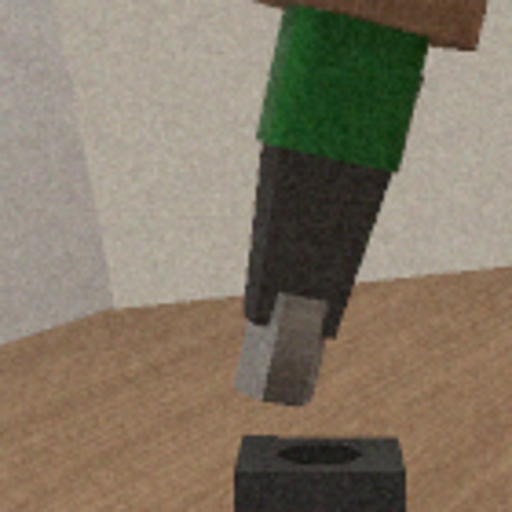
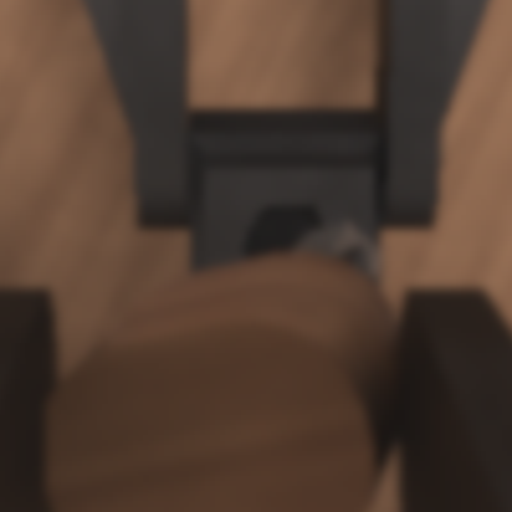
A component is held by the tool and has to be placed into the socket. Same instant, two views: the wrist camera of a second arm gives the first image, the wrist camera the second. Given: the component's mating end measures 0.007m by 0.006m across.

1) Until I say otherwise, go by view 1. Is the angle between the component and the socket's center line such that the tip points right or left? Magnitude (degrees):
13 degrees left
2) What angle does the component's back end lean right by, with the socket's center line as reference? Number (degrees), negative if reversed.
13
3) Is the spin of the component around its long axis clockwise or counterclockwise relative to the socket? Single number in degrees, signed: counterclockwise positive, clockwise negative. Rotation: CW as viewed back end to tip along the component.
17
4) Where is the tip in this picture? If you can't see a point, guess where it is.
[272, 395]
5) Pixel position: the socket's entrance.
[320, 453]
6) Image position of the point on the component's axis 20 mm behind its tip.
[326, 158]
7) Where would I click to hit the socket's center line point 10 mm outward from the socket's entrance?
[320, 335]
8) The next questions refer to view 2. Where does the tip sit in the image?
[340, 262]
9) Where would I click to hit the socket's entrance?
[288, 245]
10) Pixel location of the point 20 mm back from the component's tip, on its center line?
[293, 329]
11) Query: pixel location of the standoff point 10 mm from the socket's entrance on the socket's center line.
[292, 274]
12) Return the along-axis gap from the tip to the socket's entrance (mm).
4.8
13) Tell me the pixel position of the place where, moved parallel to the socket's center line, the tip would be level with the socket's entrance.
[336, 248]
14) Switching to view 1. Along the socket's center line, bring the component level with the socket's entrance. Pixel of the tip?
[272, 452]
